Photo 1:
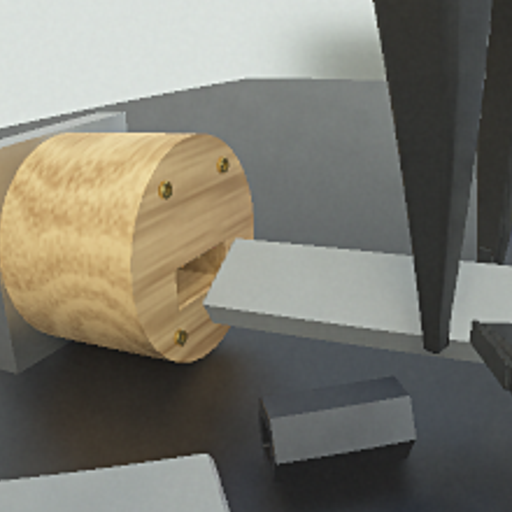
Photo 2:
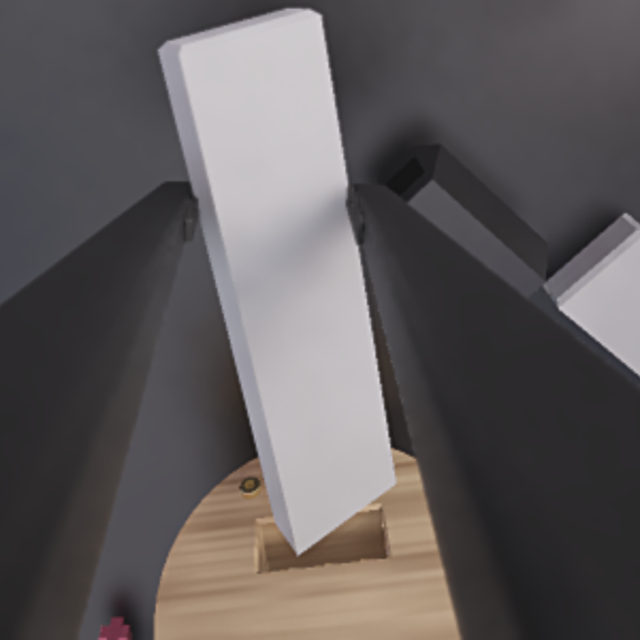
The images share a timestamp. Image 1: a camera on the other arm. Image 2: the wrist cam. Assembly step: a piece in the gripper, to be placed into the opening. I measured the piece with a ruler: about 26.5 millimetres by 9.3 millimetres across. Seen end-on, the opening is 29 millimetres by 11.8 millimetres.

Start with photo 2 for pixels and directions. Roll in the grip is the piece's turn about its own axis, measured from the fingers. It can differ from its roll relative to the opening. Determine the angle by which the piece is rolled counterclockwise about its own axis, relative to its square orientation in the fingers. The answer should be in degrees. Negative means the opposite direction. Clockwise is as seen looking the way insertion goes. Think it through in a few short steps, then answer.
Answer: Across its leading end, its midline runs from (292, 539) to (379, 477)
Square in the fingers, that would run from (283, 514) to (391, 499)
So it's rolled about 31° counterclockwise
Answer: +31
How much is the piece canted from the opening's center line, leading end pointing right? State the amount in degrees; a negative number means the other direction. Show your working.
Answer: Leading end at (337, 507)
50 mm back along its center line: (299, 318)
If it were straight, that would be at (304, 318)
The difference has a component of 5.6 px left
At about 5.09 px/mm, that's 5.6 / 5.09 = 1.1 mm
Its back end leans asin(1.1 / 50) = 1° that way, so its leading end points right
Answer: +1
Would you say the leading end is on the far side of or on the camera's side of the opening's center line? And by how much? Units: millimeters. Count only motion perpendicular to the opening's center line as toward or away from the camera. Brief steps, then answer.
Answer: Photo 2: leading end at (337, 507), opening at (320, 537)
Photo 1: leading end at (221, 279), opening at (202, 274)
Let g be the gap along the axis, d the offset away from photo 2's camera, and s the offset to the right in photo 2
s ≈ 5.0 mm
In photo 2 it looks 4.8 mm out along the axis: 0.62 g + 0.78 d - 0.02 s = 4.8
In photo 1 it looks 0.9 mm across the axis (down is positive): 0.88 d + 0.47 s = 0.9
Solving: g = 10.0 mm, d = -1.6 mm
Answer: Camera's side, 1.6 mm
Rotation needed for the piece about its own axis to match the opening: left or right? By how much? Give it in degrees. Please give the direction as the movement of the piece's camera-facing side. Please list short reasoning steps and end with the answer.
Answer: Across its leading end, its midline runs from (292, 539) to (379, 477)
Matched to the opening, that would run from (283, 514) to (391, 499)
So it's rolled about 31° right
Answer: Left, 31°
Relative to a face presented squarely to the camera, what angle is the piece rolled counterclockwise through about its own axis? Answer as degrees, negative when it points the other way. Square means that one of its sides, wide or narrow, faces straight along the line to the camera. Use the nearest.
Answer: +26
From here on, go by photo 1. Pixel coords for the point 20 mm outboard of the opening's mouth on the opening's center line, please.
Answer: (257, 281)
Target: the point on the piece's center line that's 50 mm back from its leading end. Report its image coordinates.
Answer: (374, 298)
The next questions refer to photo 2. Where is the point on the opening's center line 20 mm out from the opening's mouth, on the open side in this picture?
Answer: (307, 470)
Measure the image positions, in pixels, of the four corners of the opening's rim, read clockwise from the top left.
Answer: (258, 521), (379, 506), (387, 554), (257, 570)
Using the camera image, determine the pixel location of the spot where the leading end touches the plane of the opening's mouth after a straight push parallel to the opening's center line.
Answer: (343, 539)
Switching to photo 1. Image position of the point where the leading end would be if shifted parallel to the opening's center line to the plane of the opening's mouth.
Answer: (194, 275)
